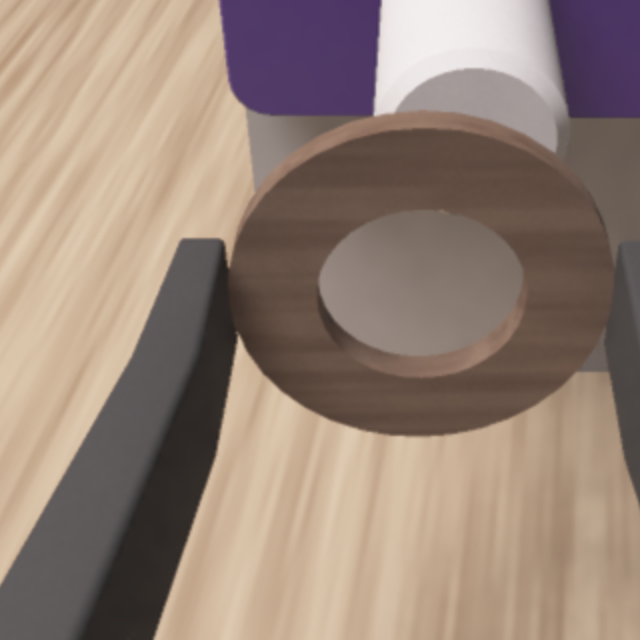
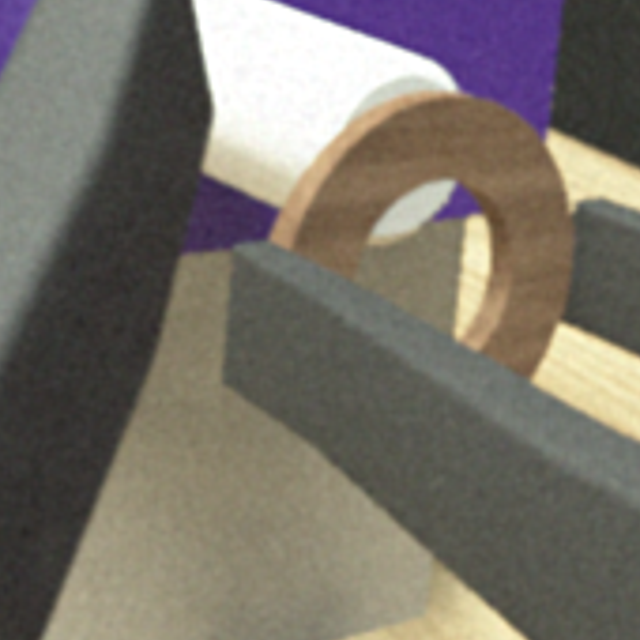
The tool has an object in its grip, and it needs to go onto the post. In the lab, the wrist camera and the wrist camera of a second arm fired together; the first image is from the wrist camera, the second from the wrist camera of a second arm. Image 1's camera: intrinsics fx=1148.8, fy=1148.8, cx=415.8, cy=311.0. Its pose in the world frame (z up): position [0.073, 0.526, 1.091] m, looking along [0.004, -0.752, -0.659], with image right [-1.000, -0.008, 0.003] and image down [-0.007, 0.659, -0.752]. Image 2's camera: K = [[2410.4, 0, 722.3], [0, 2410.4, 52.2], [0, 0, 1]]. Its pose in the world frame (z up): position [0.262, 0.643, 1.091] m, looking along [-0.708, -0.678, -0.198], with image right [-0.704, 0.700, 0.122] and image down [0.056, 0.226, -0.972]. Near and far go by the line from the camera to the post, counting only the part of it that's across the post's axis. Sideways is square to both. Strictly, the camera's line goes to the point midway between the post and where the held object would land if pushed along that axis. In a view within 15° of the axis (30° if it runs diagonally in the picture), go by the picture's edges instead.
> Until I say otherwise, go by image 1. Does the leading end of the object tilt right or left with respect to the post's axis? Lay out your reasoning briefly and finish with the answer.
Leading end at (420, 277)
10 mm back along its center line: (423, 326)
If it were straight, that would be at (420, 329)
The difference has a component of 2.8 px right
At about 8.21 px/mm, that's 2.8 / 8.21 = 0.3 mm
Its rear end leans asin(0.3 / 10) = 2° that way, so its leading end points left
Final answer: Left

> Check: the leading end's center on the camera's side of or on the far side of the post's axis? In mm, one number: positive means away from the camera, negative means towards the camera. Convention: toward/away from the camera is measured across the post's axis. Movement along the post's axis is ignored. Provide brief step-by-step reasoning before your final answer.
Image 1: leading end at (420, 277), post at (471, 143)
Image 2: leading end at (412, 274), post at (399, 155)
Let g be the gap along the axis, d the offset away from image 1's camera, and s the offset to the right in image 1
s ≈ -6.9 mm
In image 1 it looks 16.6 mm out along the axis: 0.54 g + 0.84 d + 0.04 s = 16.6
In image 2 it looks 13.4 mm across the axis (down is positive): 0.91 d - 0.42 s = 13.4
Solving: g = 13.3 mm, d = 11.5 mm
Final answer: 11.5

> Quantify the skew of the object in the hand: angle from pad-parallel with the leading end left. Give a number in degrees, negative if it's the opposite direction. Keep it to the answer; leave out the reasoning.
2

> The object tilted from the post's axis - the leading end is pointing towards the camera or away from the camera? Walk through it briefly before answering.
If it were straight, the object would be seen about 40° from end-on
It's seen about 36° from end-on
Its rear end leans 40 - 36 = 4° towards the camera, so its leading end points away from the camera
Final answer: Away

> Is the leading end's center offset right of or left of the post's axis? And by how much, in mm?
6.9 mm left

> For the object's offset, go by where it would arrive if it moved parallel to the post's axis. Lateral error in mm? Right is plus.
-6.9 mm
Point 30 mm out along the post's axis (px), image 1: (479, 292)
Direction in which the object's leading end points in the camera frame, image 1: [-0.02, -0.62, 0.79]
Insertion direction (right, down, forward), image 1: [0.01, -0.66, 0.75]
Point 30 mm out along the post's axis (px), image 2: (546, 216)
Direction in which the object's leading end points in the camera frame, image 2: [-0.73, -0.17, 0.66]
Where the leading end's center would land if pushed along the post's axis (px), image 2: (351, 246)
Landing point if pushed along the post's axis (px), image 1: (421, 217)
